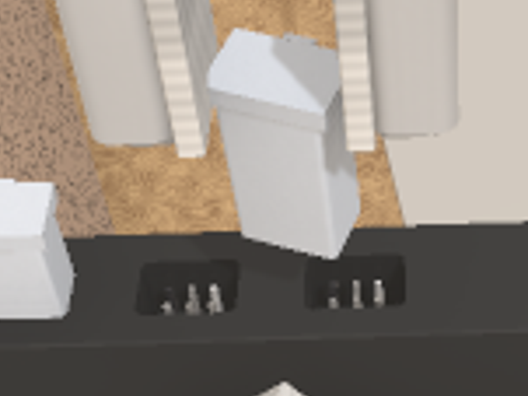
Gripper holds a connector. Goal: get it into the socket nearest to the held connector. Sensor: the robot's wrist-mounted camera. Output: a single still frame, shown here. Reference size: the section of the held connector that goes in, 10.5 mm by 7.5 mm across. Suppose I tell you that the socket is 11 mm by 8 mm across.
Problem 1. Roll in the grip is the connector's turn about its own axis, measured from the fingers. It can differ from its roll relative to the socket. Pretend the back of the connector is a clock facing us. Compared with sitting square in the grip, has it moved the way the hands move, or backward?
It has moved the way the hands move, 20.4°.
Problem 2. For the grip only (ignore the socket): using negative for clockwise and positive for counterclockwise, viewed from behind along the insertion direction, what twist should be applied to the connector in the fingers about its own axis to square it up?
20.4°
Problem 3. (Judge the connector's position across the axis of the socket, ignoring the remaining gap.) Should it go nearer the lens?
No
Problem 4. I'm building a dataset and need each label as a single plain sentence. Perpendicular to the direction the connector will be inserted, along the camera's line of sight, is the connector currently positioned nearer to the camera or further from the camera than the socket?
It is positioned nearer to the camera.
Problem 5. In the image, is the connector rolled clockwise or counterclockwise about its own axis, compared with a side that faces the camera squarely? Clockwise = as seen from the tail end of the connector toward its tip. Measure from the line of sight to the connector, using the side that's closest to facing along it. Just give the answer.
clockwise
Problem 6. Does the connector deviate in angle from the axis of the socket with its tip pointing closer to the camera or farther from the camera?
farther
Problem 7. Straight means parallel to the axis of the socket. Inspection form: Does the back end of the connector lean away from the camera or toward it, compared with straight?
The back end leans 4.6° toward the camera.
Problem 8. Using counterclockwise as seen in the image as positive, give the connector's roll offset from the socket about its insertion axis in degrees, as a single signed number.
-20.4
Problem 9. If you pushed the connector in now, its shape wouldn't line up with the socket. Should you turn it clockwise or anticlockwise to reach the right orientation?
Turn it anticlockwise.
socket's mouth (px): (354, 281)
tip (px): (301, 223)
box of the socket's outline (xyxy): [303, 253, 405, 309]
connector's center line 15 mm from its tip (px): (284, 112)
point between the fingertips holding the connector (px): (281, 105)
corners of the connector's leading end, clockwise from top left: (268, 185), (362, 209), (336, 262), (239, 237)
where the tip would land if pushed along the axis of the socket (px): (312, 298)
